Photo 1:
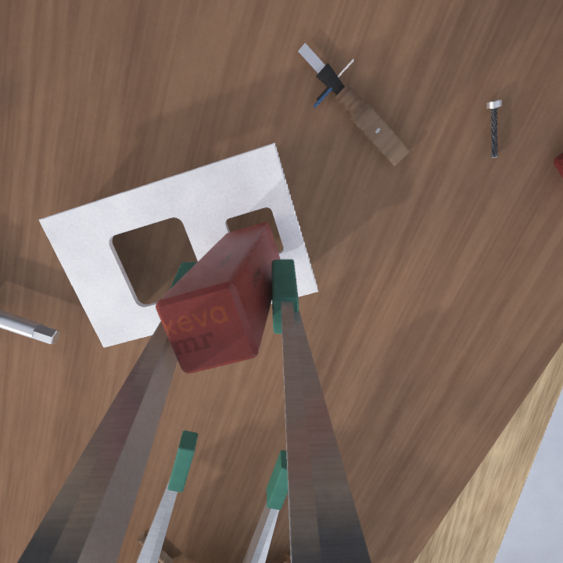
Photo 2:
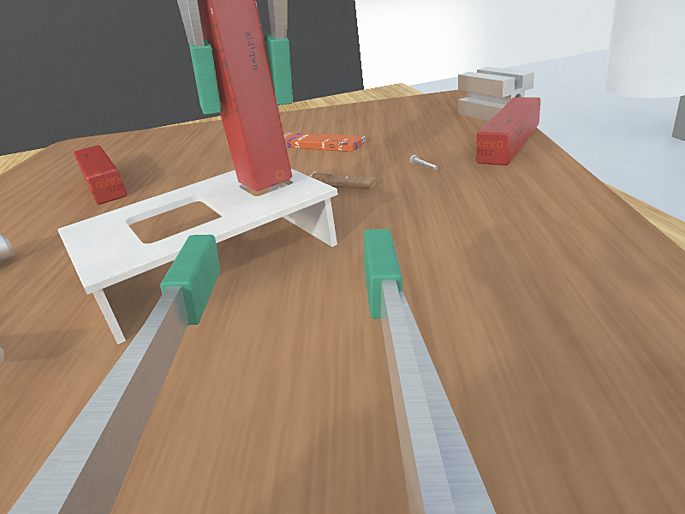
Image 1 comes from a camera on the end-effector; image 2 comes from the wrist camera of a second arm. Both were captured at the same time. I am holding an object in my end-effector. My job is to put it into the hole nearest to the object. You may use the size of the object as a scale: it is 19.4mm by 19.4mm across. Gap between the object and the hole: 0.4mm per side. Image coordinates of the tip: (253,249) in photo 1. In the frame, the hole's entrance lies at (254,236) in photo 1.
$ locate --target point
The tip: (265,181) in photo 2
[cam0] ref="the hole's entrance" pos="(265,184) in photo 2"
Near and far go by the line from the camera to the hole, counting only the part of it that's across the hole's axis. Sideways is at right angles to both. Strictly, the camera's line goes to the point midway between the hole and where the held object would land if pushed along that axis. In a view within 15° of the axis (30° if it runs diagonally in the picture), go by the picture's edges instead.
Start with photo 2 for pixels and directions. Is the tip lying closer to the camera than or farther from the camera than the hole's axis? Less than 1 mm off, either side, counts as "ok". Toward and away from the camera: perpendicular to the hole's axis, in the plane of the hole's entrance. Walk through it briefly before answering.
Photo 2: tip at (265,181), hole at (265,184)
Photo 1: tip at (253,249), hole at (254,236)
Let g be the gap along the axis, d the offset away from photo 2's camera, and s the offset to the right in photo 2
s ≈ 0.3 mm
In photo 2 it looks 1.3 mm out along the axis: 0.94 g + 0.35 d = 1.3
In photo 1 it looks 5.1 mm out along the axis: 0.27 g - 0.9 d - 0.34 s = 5.1
Solving: g = 3.2 mm, d = -4.8 mm
Answer: Closer
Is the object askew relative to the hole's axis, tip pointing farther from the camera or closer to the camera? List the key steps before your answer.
If it were straight, the object would be seen about 70° from end-on
It's seen about 72° from end-on
Its tail end leans 72 - 70 = 2° farther from the camera, so its tip points closer to the camera
Answer: Closer
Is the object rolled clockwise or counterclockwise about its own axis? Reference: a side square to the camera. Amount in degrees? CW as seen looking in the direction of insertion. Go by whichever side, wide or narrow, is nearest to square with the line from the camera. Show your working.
Across its tip, its midline runs from (248,187) to (281,175)
Square to the camera, that would run from (247,185) to (284,177)
So it's rolled about 23° counterclockwise
Answer: 23° counterclockwise
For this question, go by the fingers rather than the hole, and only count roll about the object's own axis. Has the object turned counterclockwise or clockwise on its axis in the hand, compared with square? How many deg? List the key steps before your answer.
Across its tip, its midline runs from (248,187) to (281,175)
Square in the fingers, that would run from (247,186) to (283,176)
So it's rolled about 16° counterclockwise
Answer: 16° counterclockwise
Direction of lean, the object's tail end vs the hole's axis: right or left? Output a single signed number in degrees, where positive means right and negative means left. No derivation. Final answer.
-1
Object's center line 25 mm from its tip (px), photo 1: (243,266)
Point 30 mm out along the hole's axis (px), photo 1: (244,257)
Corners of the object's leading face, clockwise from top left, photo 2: (241,183), (273,172), (291,179), (257,191)
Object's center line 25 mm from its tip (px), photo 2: (252,126)
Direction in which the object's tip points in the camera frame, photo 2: [0.15, 0.87, 0.47]
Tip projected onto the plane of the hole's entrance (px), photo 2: (267,187)
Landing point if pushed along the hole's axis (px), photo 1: (254,247)
